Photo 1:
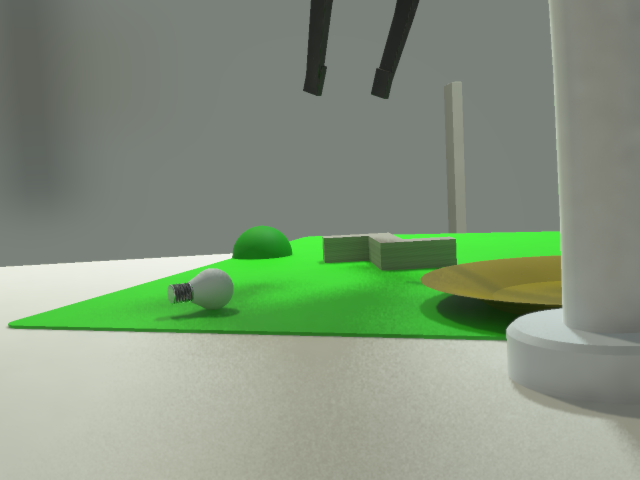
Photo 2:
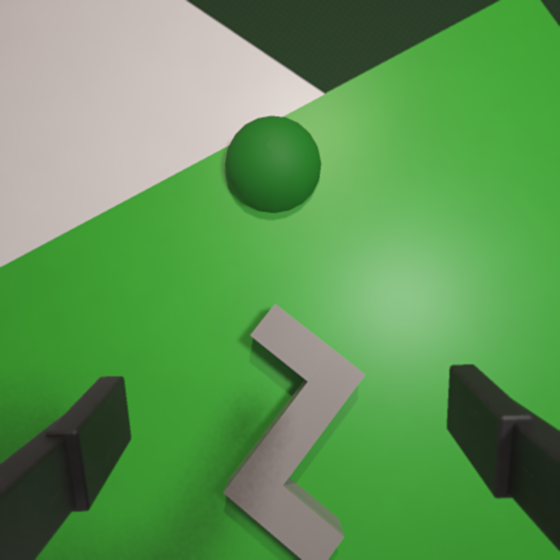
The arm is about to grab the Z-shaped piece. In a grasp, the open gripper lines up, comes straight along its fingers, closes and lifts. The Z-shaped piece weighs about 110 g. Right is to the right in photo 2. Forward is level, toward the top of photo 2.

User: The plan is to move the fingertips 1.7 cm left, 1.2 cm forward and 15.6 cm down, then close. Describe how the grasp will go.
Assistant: A finger hits the Z-shaped piece on the way in.
